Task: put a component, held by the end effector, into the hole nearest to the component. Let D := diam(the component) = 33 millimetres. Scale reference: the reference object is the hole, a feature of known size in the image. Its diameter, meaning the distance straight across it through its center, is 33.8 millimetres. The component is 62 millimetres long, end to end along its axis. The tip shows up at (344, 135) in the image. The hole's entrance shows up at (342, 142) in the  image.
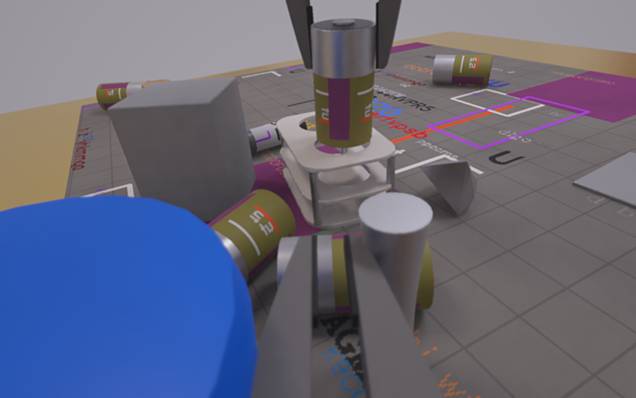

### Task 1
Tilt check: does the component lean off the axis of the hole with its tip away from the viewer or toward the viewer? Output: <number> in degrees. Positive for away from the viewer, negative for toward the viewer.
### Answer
3

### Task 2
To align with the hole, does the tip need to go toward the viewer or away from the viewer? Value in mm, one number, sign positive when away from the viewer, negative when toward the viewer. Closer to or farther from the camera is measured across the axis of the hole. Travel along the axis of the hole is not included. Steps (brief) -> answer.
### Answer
Tip at (344, 135), hole at (342, 142)
Gap along the axis ≈ 4.3 mm
Pushed straight in, it lands at (344, 142)
Its miss has a component of 0.3 px toward the viewer
Scale that way ≈ 0.66 px/mm
Offset = 0.3 / 0.66 = 0.5 mm
Answer: 0.5
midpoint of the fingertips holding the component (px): (345, 68)
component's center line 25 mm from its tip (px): (343, 94)
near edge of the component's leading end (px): (344, 148)
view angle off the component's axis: 65 deg
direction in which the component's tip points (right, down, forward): [0.05, 0.82, 0.57]
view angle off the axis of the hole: 67 deg
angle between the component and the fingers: 4 deg
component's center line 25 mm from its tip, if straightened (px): (342, 93)
